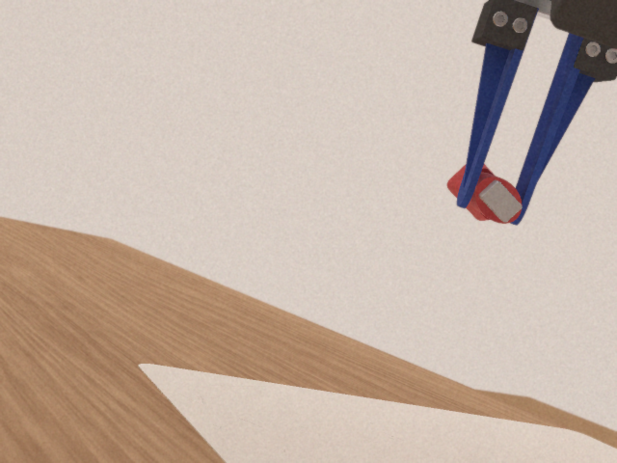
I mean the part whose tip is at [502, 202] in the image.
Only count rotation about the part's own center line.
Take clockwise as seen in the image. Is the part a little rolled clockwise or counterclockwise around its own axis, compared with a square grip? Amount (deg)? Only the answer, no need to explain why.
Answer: Clockwise, 28 degrees
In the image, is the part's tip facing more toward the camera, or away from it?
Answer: Toward
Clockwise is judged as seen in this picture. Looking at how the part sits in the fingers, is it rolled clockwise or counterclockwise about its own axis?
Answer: Clockwise
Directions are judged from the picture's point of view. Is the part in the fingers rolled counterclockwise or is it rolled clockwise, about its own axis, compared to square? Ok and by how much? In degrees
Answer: Clockwise, 28 degrees
